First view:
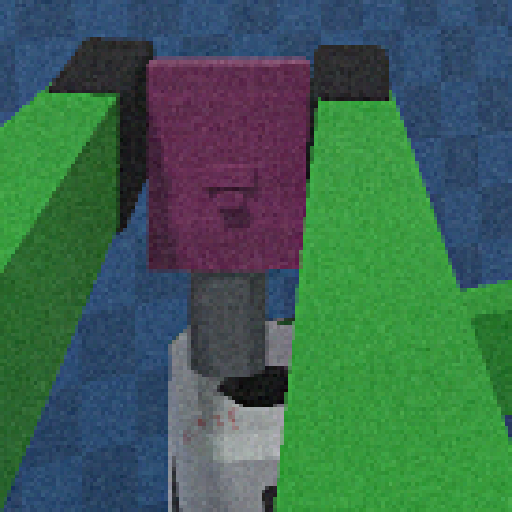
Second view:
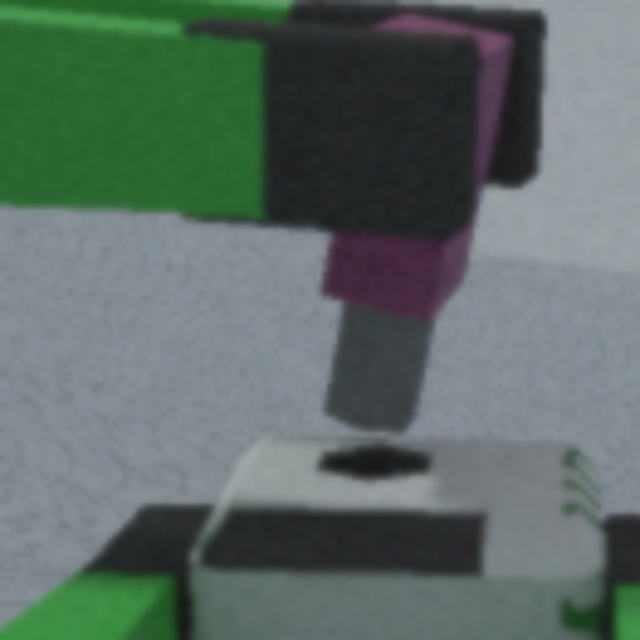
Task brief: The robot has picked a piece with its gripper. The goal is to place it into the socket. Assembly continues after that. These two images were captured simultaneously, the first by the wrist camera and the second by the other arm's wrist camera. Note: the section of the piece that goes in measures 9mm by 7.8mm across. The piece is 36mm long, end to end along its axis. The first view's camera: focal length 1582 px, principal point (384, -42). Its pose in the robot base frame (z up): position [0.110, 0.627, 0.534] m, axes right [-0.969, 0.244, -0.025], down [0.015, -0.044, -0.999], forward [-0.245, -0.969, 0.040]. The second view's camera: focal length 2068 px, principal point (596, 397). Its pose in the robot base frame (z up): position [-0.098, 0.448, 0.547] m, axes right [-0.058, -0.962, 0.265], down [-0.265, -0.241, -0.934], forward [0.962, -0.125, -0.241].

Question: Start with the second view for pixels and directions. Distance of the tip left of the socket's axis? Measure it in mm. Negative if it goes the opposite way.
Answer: 0.5

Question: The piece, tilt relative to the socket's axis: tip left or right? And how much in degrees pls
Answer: left, 11°

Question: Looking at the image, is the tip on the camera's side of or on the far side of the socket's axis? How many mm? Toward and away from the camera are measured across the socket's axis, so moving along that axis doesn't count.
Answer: far side, 4.5 mm

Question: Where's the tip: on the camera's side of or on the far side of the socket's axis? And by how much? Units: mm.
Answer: far side, 4.5 mm

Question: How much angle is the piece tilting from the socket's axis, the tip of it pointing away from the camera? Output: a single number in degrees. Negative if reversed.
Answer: 1
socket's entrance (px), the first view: (264, 386)
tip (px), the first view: (228, 369)
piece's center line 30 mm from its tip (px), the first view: (229, 109)
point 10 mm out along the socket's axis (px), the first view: (266, 306)
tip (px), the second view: (369, 418)
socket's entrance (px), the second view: (375, 462)
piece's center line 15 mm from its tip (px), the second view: (400, 261)
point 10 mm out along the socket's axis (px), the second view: (375, 354)
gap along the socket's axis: 2.8 mm
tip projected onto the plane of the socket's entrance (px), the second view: (369, 448)
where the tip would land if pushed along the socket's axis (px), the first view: (228, 392)
